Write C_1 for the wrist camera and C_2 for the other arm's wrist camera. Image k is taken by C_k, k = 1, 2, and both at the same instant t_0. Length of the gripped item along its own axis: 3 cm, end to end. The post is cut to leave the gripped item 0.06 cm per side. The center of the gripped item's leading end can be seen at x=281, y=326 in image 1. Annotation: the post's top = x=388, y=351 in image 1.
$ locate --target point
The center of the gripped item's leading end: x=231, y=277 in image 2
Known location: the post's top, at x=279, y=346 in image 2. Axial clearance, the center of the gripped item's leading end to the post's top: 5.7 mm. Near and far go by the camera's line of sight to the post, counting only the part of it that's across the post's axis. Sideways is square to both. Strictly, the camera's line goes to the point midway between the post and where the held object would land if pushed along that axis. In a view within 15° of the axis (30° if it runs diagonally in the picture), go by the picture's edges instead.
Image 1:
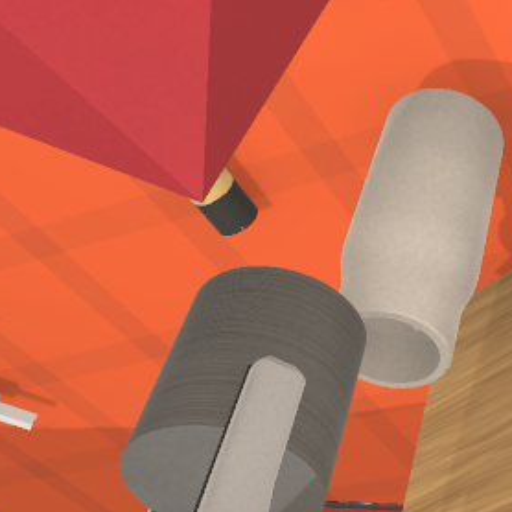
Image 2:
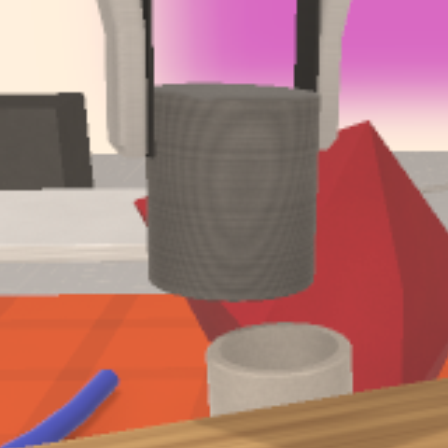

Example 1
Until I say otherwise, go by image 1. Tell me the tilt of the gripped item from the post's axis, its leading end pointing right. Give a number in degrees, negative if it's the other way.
-1.0

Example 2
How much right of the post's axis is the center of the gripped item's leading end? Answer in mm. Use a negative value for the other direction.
-17.9

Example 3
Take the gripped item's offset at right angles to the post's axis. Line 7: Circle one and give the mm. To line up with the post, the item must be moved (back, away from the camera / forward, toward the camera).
Back, away from the camera, 6.3 mm

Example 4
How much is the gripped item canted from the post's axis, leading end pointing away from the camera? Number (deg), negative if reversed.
3.7

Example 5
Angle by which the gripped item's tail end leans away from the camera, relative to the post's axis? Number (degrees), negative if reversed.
-3.7
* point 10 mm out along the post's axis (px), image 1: x=376, y=397
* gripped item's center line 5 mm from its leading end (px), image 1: x=273, y=349
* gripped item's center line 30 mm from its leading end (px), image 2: x=233, y=94
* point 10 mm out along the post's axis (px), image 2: x=276, y=284
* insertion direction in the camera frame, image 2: [0.01, 0.94, 0.35]
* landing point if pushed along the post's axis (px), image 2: x=233, y=310
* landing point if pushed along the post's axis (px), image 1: x=291, y=300
